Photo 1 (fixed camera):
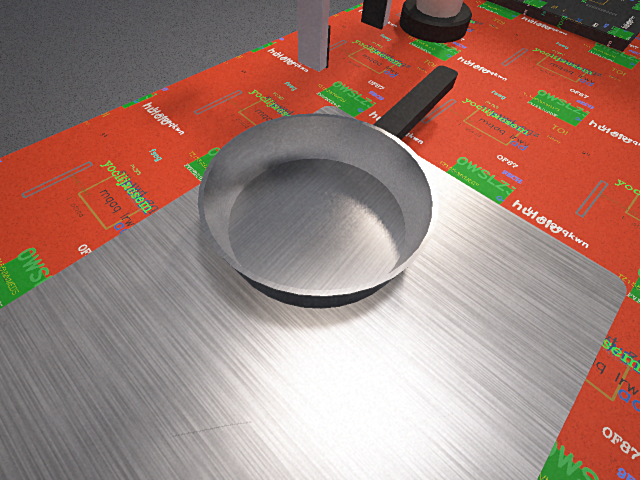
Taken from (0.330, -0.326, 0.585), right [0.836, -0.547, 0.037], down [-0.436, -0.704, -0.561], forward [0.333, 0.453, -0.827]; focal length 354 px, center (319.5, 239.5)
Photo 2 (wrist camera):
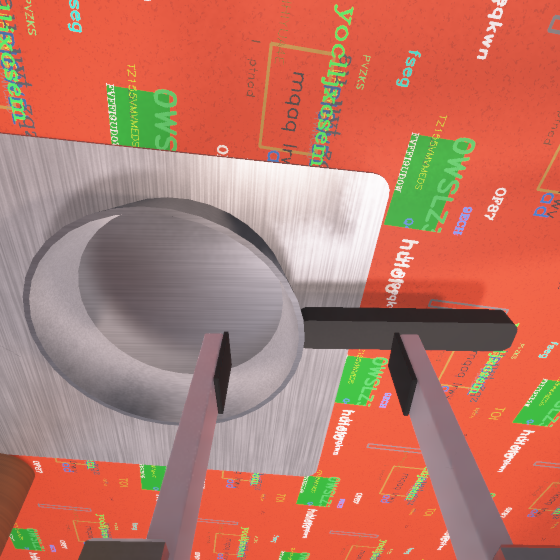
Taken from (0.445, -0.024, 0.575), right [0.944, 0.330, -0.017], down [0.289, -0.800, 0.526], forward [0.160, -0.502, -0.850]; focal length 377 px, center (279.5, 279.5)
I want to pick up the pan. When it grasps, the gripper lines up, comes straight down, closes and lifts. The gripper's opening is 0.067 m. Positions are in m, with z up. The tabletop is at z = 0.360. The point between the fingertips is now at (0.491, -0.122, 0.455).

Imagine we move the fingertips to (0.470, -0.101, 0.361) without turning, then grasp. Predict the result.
A finger hits the pan on the way in.

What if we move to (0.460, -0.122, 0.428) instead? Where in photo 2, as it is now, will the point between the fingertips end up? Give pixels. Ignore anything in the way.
(245, 290)

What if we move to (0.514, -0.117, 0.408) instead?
(349, 292)

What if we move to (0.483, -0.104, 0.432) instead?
(305, 279)

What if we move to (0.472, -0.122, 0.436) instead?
(268, 308)
